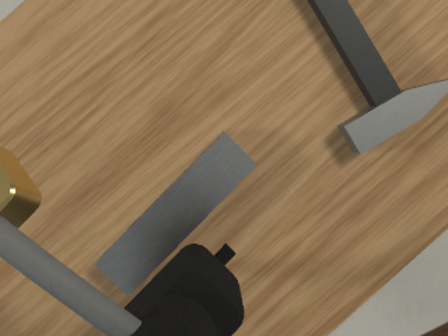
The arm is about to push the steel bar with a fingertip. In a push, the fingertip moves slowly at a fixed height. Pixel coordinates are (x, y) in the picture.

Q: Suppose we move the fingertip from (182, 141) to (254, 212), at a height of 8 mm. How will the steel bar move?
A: It slides, and turns clockwise by about 45° (seen from above).
